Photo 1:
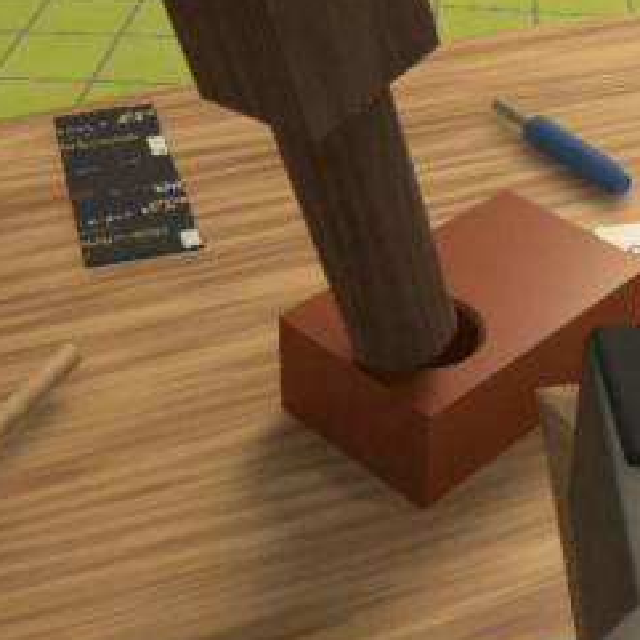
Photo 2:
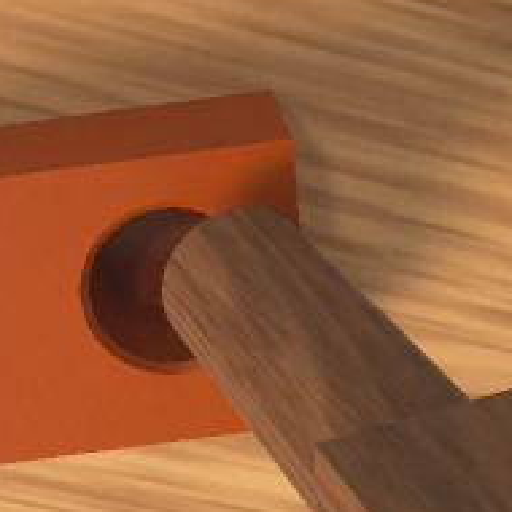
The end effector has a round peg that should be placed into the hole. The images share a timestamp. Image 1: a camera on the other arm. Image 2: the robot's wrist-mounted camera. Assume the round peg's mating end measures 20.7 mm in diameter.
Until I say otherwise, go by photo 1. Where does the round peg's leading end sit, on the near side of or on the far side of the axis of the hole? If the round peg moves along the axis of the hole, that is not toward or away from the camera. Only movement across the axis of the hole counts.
Near side
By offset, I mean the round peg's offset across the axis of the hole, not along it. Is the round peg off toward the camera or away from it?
toward
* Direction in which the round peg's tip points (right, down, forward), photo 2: [-0.33, -0.51, 0.79]
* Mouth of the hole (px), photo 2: [171, 290]
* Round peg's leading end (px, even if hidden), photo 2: [231, 274]
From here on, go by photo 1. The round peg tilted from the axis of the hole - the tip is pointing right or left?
Right
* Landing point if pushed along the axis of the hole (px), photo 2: [228, 263]
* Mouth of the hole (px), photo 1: [423, 328]
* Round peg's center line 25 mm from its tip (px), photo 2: [305, 359]
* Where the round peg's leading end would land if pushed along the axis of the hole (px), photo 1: [405, 352]
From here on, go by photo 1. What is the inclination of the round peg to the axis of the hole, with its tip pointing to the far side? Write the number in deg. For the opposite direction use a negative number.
7
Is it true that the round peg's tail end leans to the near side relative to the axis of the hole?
Yes
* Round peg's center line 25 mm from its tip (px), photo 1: [373, 240]
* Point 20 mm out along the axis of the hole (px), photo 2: [181, 350]
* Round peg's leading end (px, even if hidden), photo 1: [405, 337]
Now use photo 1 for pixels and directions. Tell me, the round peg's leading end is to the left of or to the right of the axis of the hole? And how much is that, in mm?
Left, 3.4 mm
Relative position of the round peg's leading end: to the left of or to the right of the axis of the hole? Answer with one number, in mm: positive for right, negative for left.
-3.4
